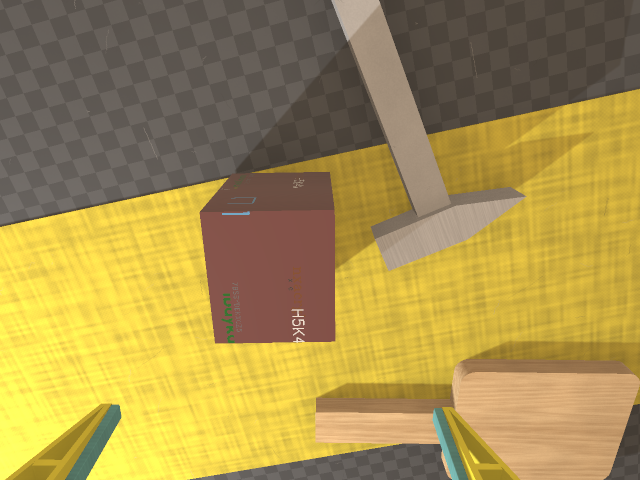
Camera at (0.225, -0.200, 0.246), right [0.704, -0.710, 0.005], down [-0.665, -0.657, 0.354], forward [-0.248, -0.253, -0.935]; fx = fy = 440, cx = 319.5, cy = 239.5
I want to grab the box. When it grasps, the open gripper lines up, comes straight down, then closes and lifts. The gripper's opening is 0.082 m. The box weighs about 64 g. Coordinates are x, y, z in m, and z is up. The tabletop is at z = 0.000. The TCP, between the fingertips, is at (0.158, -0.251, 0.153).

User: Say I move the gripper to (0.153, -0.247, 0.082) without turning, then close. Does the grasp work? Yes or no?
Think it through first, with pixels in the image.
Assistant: Open fingertips: (180, 288) and (377, 291)
Their height above the table: 0.082 m
Way in: clear.
Between the pads: nothing. They close 0.008 m short of it.
Answer: No

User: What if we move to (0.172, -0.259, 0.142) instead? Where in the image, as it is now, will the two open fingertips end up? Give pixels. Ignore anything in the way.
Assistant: (192, 368) and (480, 372)

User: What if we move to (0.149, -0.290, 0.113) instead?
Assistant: (236, 406) and (454, 408)

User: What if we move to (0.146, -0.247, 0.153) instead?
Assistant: (82, 426) and (389, 430)
